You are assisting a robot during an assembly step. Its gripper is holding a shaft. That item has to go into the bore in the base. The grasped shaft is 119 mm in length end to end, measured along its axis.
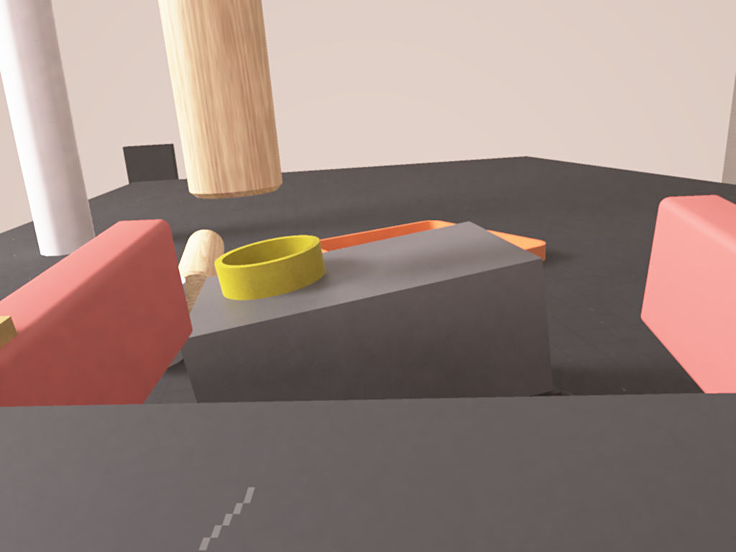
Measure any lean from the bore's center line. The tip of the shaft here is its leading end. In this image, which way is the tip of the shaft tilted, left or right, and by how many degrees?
Left, 6 degrees
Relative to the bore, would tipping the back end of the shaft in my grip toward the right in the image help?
No
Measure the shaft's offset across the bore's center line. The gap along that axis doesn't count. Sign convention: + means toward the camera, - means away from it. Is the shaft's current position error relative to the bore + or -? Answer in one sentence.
The error is +.
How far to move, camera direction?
2.8 mm away from the camera.
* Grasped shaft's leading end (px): (237, 192)
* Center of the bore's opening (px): (267, 250)
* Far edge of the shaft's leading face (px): (237, 188)
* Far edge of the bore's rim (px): (265, 241)
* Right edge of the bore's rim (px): (312, 240)
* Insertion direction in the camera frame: [0.18, 0.94, 0.29]
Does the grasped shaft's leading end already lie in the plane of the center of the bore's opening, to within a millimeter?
No
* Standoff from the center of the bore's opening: 18.8 mm
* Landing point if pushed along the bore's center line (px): (253, 255)
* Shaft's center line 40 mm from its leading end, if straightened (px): (199, 40)
